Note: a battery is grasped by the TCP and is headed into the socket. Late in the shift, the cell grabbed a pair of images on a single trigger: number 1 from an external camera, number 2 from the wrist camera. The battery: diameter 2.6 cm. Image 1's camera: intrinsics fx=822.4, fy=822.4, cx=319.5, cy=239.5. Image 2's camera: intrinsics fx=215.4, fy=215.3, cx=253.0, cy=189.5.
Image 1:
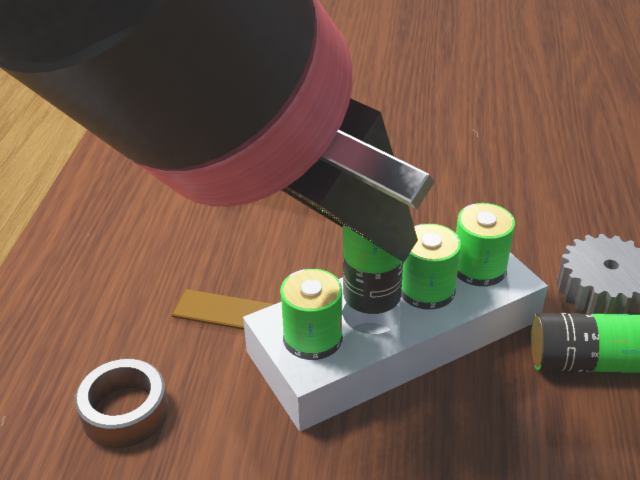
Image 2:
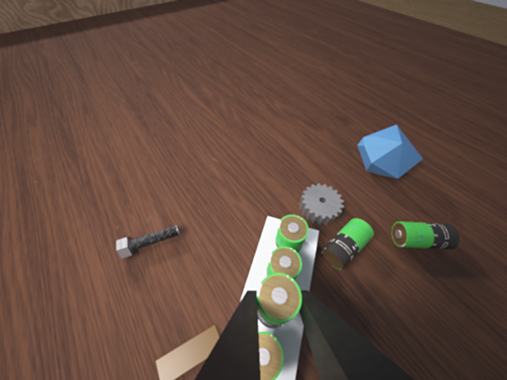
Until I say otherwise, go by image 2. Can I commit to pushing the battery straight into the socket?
Yes. It's lined up and straight, so guide it straight in.
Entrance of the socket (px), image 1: [371, 312]
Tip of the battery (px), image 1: [372, 294]
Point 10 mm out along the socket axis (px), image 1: [372, 297]
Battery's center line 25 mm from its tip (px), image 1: [373, 251]
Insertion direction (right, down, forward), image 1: [0.01, 0.76, 0.65]
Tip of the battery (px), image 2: [273, 307]
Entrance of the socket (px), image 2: [272, 309]
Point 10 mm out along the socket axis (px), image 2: [273, 307]
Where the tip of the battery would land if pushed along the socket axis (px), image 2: [272, 309]
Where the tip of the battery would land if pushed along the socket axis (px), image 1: [371, 312]
